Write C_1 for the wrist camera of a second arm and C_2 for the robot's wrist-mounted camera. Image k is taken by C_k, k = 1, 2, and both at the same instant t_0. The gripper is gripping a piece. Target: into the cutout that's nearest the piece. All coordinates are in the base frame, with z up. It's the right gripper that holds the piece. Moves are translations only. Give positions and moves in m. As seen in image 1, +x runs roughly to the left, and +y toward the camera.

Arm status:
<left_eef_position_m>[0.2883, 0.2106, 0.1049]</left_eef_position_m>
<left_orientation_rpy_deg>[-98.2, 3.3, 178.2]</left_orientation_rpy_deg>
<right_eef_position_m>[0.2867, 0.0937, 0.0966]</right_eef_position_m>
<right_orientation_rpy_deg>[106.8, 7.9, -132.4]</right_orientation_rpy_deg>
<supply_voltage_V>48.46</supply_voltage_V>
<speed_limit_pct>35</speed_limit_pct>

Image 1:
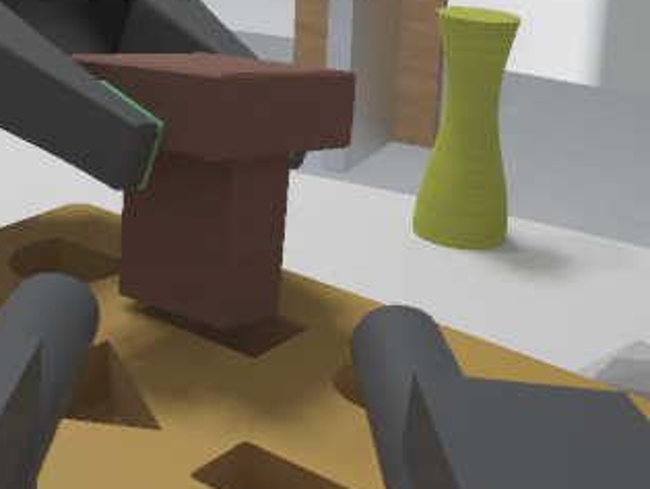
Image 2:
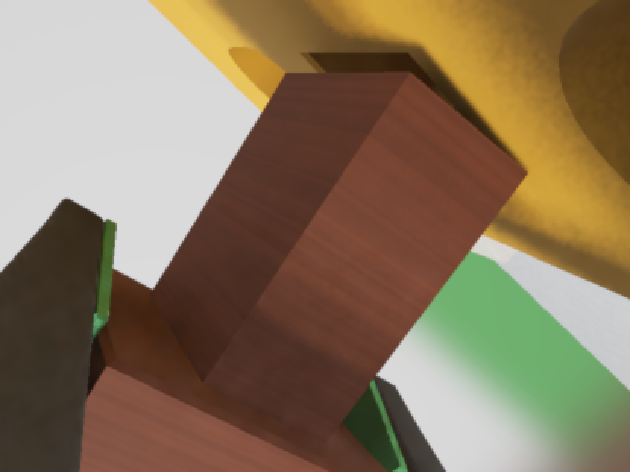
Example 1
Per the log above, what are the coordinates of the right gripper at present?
[0.2867, 0.0937, 0.0966]

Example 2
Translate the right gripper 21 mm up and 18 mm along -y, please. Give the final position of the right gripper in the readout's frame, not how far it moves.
[0.2867, 0.0757, 0.1176]

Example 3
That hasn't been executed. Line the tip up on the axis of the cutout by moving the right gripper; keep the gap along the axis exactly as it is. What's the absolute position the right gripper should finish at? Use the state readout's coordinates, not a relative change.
[0.2797, 0.0961, 0.0966]
